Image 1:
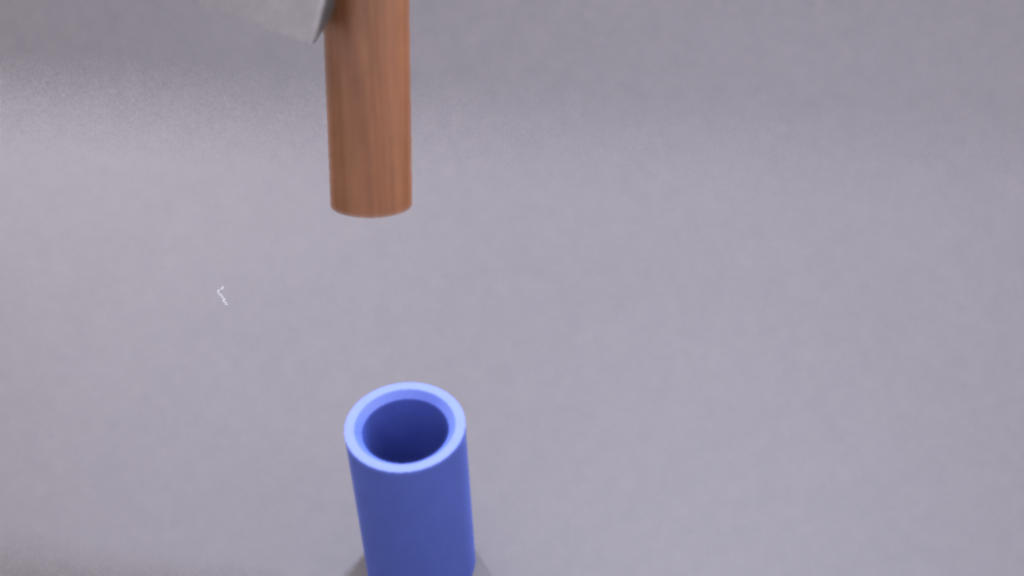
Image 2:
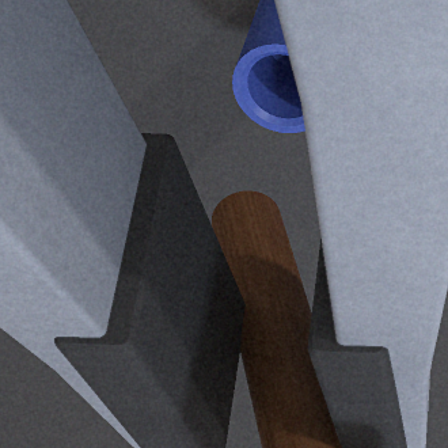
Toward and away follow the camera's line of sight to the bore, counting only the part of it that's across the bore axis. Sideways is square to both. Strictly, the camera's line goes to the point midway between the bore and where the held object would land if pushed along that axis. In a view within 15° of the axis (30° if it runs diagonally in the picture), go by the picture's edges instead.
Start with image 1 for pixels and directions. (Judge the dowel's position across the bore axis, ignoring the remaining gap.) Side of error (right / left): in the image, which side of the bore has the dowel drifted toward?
Left
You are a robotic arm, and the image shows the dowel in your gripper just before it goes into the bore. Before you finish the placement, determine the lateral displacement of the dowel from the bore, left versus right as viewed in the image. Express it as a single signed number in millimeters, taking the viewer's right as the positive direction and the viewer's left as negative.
-0.9 mm
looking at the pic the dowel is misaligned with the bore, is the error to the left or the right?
to the left
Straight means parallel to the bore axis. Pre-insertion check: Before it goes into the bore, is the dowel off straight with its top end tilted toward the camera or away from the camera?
Its top end is tilted 18° away from the camera.
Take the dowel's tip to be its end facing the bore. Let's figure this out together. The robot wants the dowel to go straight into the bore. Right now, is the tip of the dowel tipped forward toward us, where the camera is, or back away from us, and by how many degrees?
Forward toward us, 18 degrees.
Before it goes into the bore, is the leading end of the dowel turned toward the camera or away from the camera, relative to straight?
toward
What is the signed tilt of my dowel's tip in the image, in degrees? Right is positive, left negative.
-5°
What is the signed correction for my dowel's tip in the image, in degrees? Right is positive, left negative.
5°
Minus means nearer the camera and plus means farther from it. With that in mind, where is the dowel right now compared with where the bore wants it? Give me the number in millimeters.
+1.1 mm
